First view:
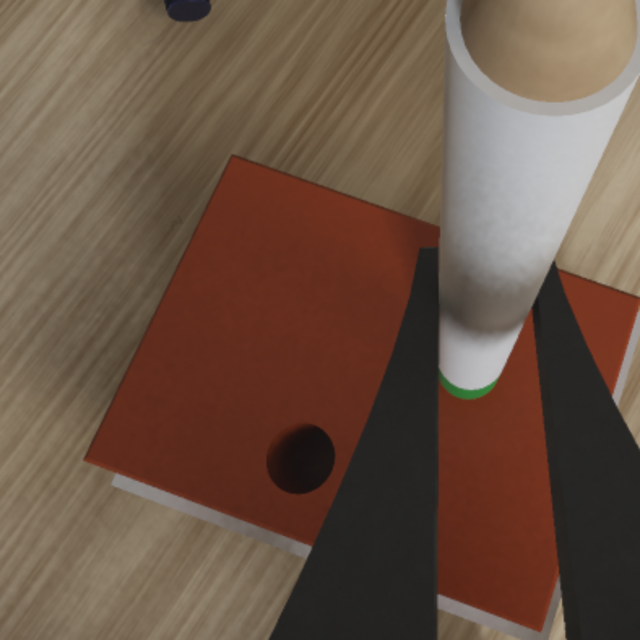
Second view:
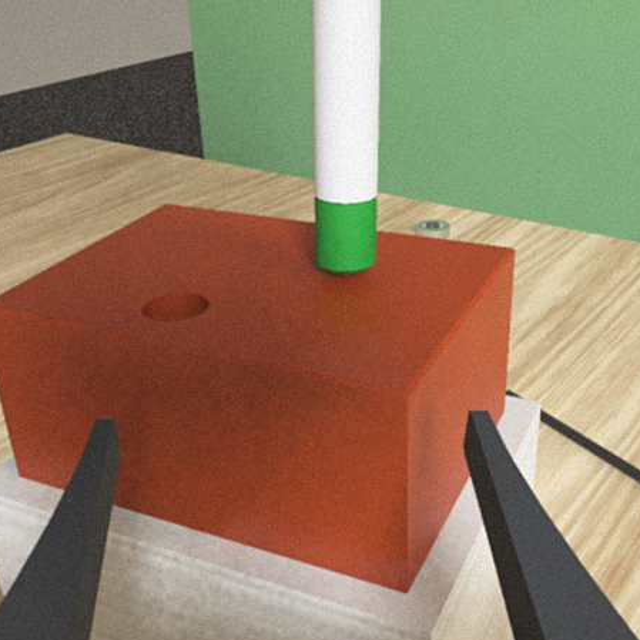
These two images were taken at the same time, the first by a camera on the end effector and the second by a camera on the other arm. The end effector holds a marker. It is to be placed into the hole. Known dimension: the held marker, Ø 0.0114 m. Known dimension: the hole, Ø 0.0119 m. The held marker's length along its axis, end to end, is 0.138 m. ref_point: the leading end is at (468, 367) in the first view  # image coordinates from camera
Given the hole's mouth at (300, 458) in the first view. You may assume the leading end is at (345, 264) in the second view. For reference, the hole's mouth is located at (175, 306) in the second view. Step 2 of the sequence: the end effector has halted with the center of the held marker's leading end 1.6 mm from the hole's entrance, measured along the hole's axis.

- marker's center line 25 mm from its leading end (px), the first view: (474, 342)
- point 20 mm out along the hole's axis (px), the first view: (278, 454)
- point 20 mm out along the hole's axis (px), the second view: (161, 198)
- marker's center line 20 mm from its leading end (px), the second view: (345, 159)
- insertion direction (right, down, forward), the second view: [0.04, 0.88, 0.47]
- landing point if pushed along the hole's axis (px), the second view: (345, 272)
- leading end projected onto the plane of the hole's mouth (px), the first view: (468, 368)
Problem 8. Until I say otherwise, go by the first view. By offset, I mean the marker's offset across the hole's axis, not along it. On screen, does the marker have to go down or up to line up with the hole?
Down
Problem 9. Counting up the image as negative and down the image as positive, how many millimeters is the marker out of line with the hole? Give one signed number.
-15.5 mm
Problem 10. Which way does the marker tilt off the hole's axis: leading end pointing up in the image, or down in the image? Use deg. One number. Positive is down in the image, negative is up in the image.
2
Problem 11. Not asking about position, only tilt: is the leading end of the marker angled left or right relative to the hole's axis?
left
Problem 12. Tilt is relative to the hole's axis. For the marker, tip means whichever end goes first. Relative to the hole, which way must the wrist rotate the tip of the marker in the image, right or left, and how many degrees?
Right, 2 degrees
